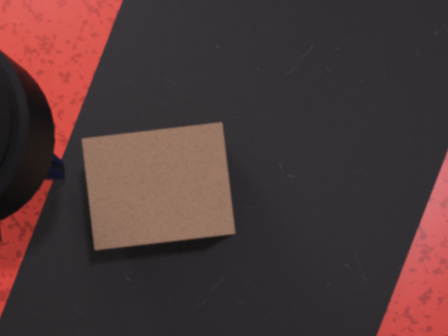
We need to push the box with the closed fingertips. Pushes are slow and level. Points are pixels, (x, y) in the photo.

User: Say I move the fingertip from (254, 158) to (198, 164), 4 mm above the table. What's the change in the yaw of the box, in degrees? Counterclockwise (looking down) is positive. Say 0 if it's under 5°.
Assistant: 10
